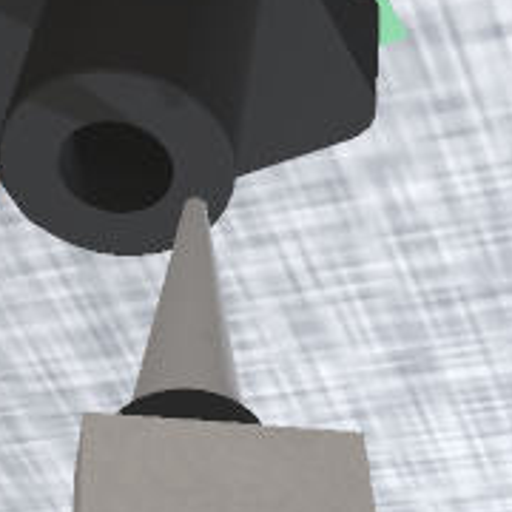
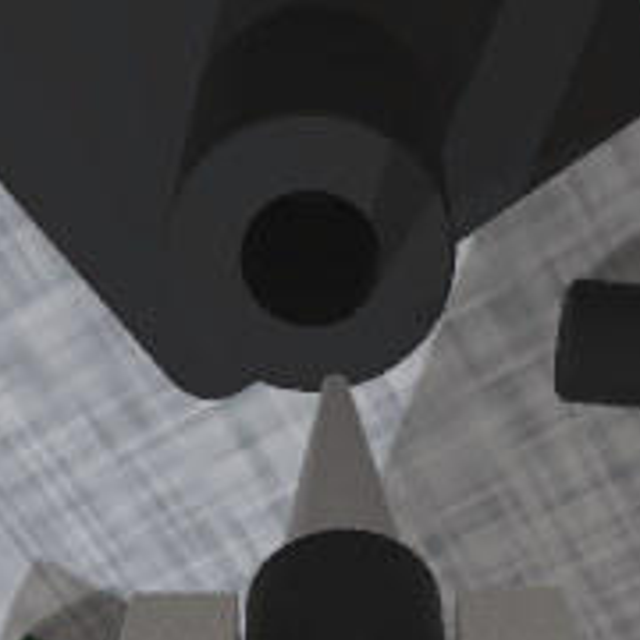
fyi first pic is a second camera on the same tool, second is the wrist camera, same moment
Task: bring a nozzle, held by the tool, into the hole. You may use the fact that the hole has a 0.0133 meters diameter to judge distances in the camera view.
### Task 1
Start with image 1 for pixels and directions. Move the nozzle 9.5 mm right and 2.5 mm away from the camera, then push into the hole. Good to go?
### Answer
Not yet. That move goes the wrong way. Tilt the nozzle's tail end 5 degrees left, pivoting on its tip. Shift the nozzle 9.5 mm left and 2.5 mm away from the camera. Then push it straight in.
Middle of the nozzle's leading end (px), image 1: (195, 205)
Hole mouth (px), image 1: (115, 167)
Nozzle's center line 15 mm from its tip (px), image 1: (191, 301)
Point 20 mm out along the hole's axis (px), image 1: (85, 290)
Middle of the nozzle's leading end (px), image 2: (335, 384)
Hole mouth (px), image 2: (310, 260)
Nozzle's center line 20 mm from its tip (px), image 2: (339, 505)
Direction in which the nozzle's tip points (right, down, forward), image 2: [-0.03, -0.68, 0.73]
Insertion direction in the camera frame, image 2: [-0.01, -0.62, 0.79]
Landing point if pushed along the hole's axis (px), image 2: (335, 355)
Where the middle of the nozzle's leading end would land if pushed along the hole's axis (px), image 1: (201, 168)
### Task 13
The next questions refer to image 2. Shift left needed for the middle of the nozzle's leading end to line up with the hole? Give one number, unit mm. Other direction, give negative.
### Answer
2.4
